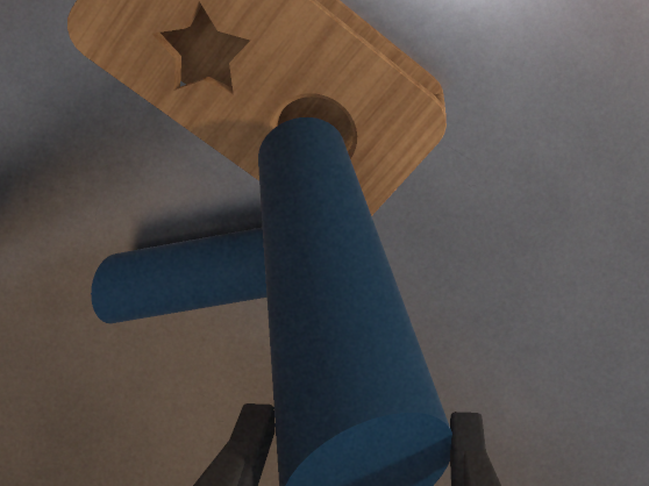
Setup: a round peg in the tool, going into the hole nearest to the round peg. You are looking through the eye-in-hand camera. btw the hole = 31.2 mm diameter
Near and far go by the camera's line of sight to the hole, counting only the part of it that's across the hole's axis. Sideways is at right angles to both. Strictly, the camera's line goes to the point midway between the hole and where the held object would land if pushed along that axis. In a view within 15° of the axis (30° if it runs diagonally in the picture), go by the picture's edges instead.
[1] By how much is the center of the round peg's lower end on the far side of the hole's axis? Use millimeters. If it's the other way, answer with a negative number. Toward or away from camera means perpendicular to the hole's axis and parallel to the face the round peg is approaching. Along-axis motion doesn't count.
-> 1.0
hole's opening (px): [312, 135]
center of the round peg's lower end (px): [302, 155]
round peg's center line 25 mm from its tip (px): [311, 196]
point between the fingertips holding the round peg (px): [362, 421]
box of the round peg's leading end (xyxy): [258, 117, 344, 190]
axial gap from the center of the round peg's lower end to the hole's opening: 15.8 mm
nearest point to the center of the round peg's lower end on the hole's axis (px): [303, 152]
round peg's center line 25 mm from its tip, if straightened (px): [283, 188]
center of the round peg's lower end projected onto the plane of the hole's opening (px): [312, 138]
